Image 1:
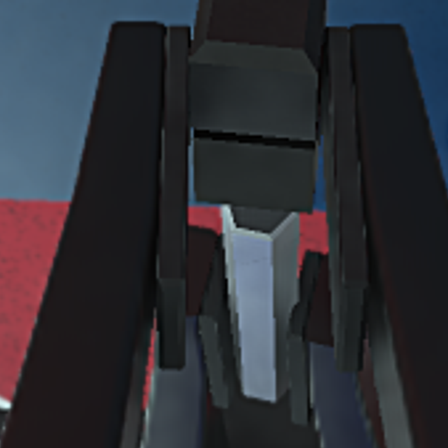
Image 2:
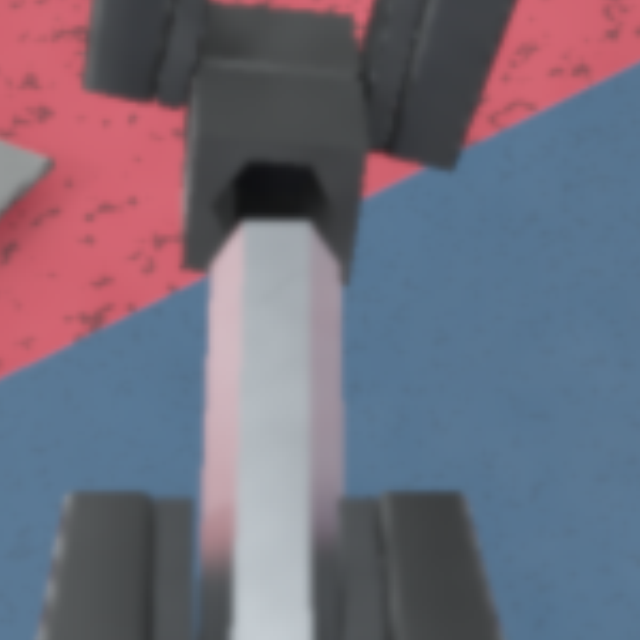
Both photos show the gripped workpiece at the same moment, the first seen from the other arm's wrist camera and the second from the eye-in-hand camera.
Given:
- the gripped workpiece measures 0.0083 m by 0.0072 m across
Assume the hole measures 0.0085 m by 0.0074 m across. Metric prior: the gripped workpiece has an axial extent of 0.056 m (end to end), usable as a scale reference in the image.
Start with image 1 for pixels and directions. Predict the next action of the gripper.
Tilt the gripped workpiece's tail end 10° toward the camera, pivoting on its tip. Twist it 6° clockwise, as seen from its tail end. Then guide it straight in.
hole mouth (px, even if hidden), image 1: [259, 163]
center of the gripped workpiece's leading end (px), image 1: [259, 202]
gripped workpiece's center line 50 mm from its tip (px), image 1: [265, 357]
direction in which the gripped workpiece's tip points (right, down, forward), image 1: [-0.05, -0.54, -0.84]
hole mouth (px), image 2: [273, 211]
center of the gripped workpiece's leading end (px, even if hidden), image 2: [275, 261]
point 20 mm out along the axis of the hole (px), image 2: [279, 363]
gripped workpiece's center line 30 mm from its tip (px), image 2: [272, 592]
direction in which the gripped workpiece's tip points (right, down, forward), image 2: [0.06, -0.62, 0.78]
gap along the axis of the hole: 7.1 mm
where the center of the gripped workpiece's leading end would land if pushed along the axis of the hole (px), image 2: [273, 211]
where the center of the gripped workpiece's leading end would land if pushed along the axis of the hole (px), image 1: [259, 163]
